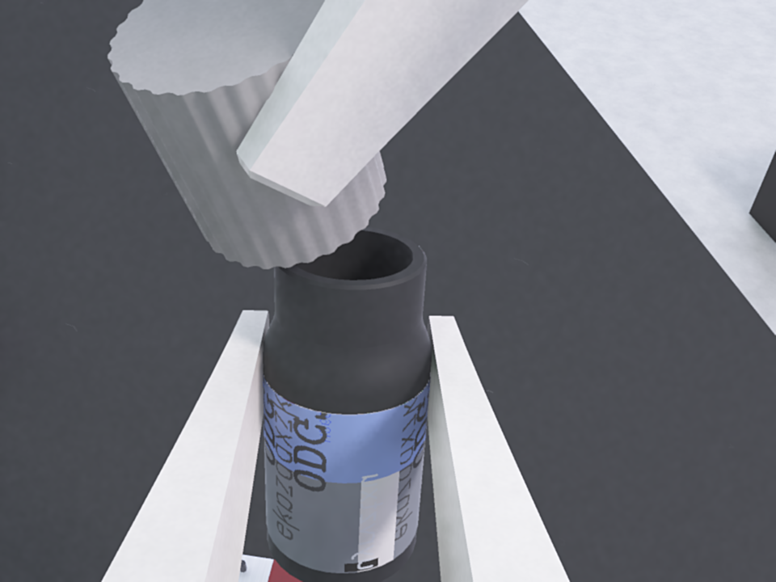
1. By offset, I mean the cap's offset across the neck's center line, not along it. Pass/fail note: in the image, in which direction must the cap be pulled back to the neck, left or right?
Right
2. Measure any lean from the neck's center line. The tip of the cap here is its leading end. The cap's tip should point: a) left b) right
a
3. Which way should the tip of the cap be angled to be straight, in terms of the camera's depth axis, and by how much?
Toward the camera, 23.7°
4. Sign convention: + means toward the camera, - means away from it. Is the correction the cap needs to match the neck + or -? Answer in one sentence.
The correction is +.
